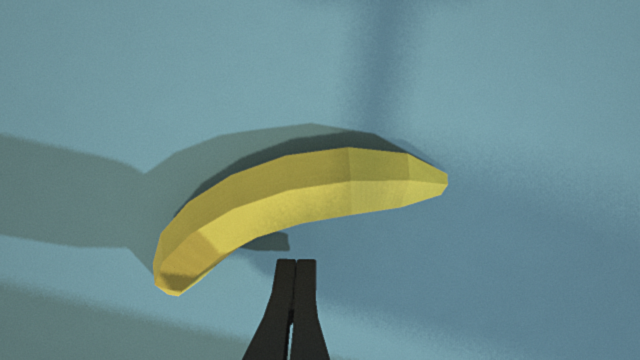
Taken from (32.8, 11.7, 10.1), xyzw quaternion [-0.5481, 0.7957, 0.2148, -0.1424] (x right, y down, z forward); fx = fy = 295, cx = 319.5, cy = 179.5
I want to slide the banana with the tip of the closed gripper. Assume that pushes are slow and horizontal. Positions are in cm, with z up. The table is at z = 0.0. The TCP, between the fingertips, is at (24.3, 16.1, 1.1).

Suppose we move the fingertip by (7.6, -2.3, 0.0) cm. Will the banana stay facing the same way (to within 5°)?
No

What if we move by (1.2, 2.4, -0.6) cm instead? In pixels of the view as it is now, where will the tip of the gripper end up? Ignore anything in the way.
(236, 250)

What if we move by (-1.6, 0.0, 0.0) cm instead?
(310, 290)

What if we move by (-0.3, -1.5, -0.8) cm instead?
(331, 249)
